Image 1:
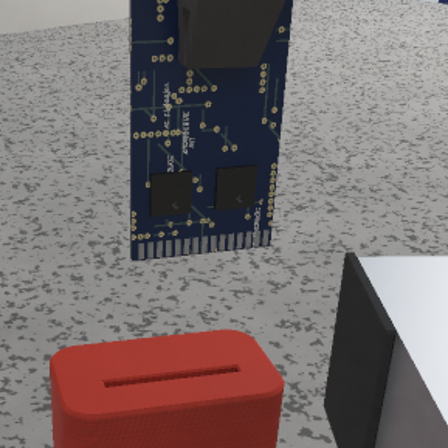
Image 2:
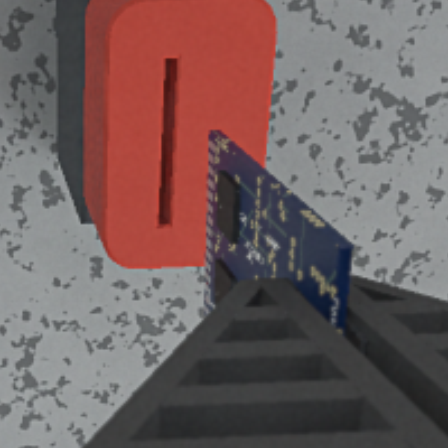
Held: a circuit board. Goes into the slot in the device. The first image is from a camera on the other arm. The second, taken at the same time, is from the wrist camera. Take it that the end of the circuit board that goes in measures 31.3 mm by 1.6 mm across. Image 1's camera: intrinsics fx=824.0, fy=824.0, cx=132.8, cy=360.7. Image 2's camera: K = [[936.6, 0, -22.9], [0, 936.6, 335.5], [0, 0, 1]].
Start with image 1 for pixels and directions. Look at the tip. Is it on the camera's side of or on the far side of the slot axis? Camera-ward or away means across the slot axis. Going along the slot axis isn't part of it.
far side
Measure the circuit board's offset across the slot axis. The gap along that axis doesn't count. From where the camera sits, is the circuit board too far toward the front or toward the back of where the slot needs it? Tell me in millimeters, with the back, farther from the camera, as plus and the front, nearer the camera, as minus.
+3.0 mm
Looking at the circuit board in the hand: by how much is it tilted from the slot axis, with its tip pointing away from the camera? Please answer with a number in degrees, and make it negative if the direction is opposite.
0
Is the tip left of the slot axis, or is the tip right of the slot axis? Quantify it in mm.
right, 5.1 mm
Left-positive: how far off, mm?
-5.1 mm
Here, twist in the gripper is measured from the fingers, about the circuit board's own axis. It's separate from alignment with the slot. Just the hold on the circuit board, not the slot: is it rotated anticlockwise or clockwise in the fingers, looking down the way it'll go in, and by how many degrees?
Anticlockwise, 2°
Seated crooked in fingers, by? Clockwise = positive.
-2°
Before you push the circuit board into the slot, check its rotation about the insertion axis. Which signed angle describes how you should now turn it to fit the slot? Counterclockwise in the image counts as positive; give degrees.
-2°
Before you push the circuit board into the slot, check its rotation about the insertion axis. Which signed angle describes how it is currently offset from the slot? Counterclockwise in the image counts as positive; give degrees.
+2°
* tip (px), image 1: (201, 252)
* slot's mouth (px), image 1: (172, 375)
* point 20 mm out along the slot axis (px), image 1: (175, 298)
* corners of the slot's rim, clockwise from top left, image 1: (103, 380), (236, 365), (239, 370), (105, 386)
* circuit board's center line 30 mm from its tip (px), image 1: (207, 111)
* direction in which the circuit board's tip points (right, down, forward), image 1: [0.00, 0.86, 0.52]
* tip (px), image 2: (210, 224)
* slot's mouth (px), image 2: (167, 145)
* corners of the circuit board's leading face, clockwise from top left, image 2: (208, 129), (218, 129), (212, 311), (203, 312)
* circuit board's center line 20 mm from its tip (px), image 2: (245, 268)
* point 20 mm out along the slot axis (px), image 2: (191, 174)
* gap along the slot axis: 29.8 mm
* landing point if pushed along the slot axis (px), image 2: (173, 174)
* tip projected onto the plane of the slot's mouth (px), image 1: (194, 369)
